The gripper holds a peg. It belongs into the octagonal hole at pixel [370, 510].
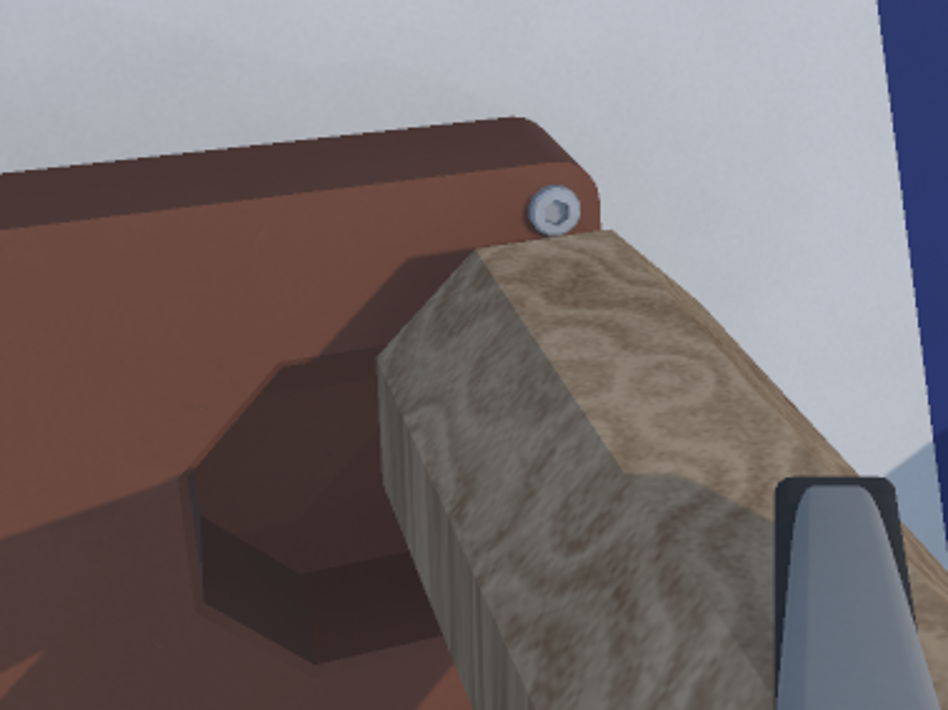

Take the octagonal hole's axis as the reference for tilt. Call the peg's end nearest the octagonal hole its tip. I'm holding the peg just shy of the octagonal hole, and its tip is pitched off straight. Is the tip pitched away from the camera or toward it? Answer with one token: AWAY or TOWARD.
TOWARD
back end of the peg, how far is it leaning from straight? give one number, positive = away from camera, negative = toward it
+7°
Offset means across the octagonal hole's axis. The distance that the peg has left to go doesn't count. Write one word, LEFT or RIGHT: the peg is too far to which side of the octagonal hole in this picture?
RIGHT
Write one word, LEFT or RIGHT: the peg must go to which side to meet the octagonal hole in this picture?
LEFT
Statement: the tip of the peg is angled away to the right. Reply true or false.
false
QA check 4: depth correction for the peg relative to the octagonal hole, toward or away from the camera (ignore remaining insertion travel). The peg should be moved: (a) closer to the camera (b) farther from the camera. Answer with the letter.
b
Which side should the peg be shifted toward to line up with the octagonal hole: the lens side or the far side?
the far side
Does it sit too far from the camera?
No.
